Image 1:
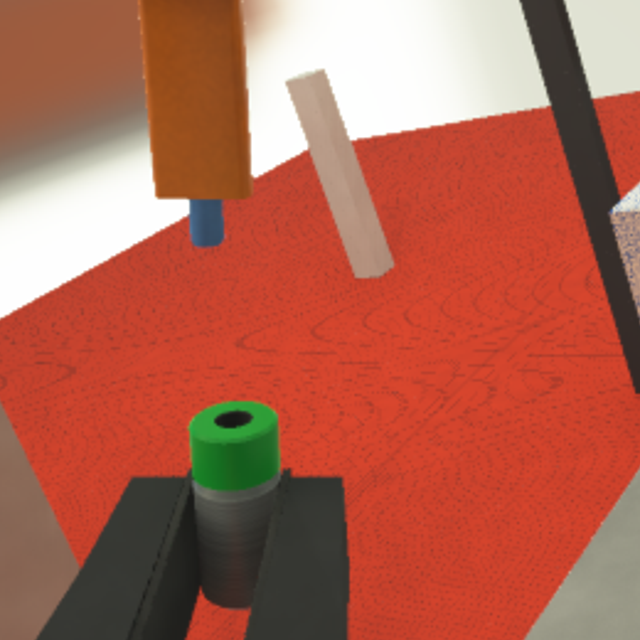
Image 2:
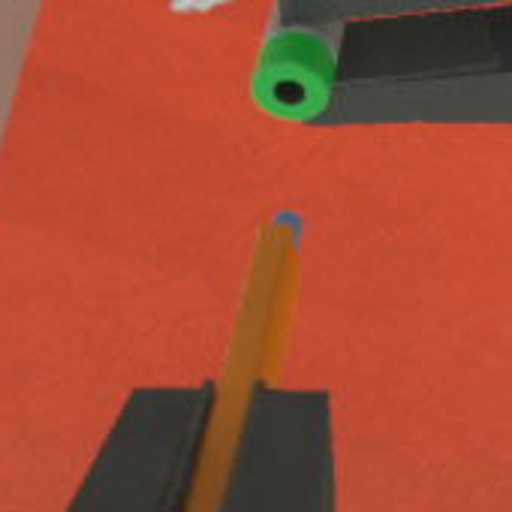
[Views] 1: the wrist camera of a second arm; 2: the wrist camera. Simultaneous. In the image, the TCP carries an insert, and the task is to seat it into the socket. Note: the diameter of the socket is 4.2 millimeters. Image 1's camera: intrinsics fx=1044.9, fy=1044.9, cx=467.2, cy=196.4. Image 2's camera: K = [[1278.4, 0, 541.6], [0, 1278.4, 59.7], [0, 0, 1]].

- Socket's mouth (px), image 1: (233, 419)
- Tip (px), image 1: (208, 243)
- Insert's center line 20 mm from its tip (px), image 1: (195, 63)
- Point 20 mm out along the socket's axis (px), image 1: (223, 261)
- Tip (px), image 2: (288, 220)
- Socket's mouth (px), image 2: (289, 92)
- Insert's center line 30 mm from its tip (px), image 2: (238, 429)
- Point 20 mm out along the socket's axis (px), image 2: (261, 195)
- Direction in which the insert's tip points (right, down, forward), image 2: [0.01, -0.61, 0.79]
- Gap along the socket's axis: 23.5 mm
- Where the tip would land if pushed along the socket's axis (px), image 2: (317, 96)
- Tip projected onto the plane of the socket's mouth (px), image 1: (221, 434)
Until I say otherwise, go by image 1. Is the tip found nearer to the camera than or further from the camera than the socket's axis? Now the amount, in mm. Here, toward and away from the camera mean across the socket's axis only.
Nearer, 3.5 mm
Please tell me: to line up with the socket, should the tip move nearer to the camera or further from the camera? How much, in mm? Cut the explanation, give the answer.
Further, 3.5 mm
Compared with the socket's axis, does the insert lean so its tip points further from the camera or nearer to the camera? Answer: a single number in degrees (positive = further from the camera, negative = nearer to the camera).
0
